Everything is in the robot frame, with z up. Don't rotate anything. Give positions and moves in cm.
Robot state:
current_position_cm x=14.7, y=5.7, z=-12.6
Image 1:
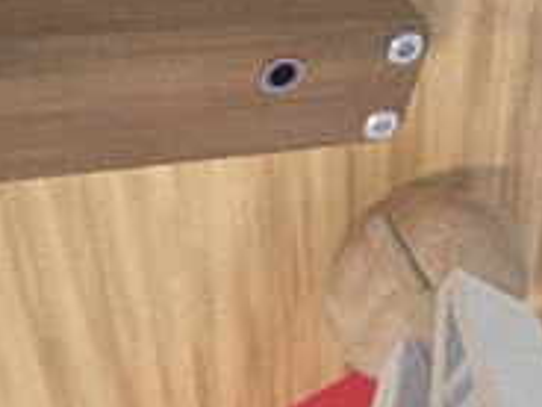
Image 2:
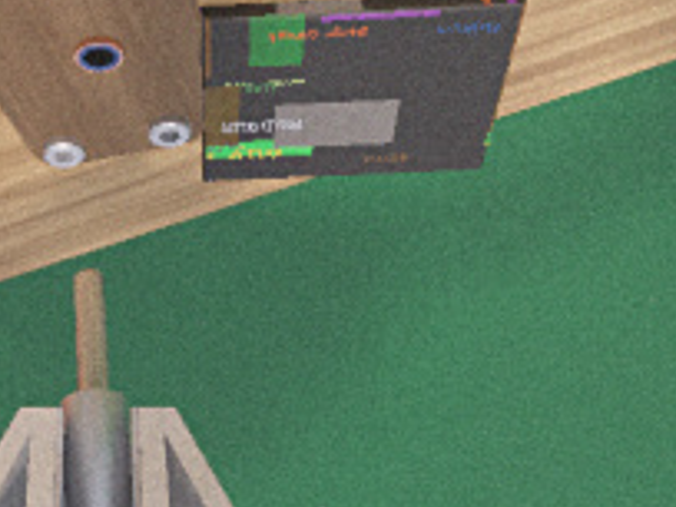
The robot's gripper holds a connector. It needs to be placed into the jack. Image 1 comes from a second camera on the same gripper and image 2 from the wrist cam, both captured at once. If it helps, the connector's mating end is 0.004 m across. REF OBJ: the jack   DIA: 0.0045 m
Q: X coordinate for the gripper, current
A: 14.7 cm

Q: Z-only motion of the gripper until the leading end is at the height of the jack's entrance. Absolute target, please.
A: x=14.7, y=5.7, z=-15.8
